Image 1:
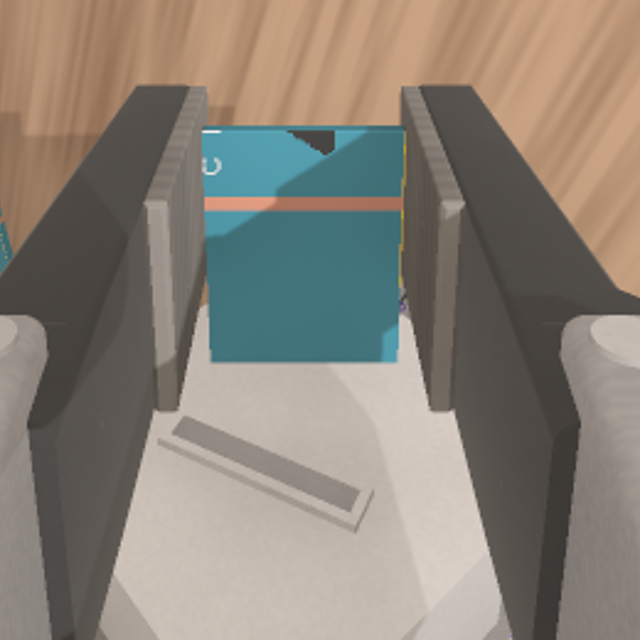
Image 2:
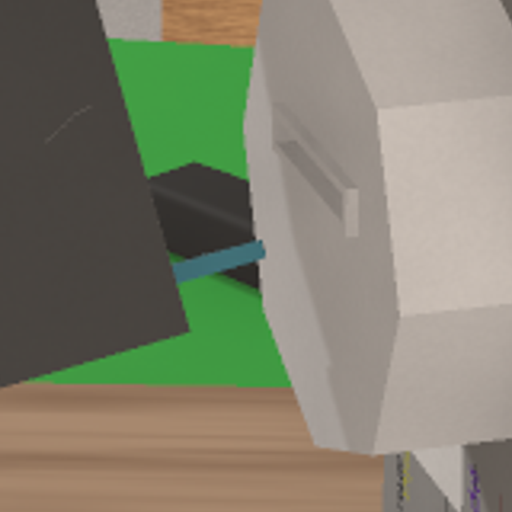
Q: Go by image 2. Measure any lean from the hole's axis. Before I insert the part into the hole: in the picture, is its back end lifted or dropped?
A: Dropped
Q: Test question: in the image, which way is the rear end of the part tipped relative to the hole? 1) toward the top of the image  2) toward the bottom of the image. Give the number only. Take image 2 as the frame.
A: 2
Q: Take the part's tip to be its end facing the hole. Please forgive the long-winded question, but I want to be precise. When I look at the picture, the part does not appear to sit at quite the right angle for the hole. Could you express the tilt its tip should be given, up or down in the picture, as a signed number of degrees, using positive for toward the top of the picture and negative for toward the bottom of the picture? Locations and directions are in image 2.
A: -10°
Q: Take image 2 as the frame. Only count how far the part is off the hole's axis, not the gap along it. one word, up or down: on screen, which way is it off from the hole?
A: down
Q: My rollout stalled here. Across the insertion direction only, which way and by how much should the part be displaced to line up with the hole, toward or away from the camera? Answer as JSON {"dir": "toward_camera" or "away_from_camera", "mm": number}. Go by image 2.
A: {"dir": "toward_camera", "mm": 4.7}
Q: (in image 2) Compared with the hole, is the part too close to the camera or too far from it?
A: Too far
